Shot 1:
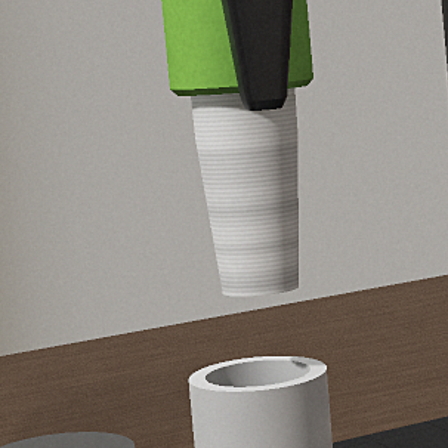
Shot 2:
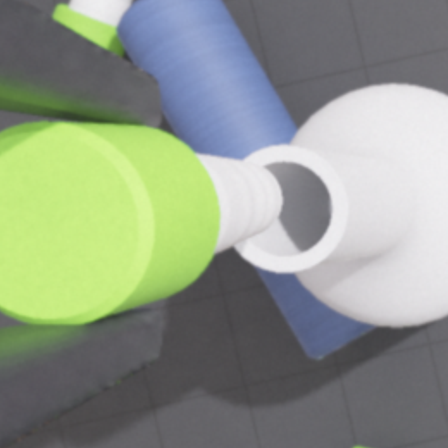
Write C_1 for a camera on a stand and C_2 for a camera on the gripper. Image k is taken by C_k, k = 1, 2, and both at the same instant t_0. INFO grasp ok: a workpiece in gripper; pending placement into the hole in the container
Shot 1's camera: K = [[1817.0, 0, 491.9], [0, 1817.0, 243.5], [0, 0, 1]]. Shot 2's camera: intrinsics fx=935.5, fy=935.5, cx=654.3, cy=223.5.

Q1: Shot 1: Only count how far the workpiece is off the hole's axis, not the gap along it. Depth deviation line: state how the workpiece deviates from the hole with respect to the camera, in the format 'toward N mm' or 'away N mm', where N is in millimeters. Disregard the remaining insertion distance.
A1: toward 1 mm
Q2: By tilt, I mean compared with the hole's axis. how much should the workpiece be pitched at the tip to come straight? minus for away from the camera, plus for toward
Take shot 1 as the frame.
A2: -3°
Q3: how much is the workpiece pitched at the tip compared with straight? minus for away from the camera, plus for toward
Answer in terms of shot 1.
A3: +3°
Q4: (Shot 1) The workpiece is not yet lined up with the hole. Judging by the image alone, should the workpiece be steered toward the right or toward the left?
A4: Toward the left
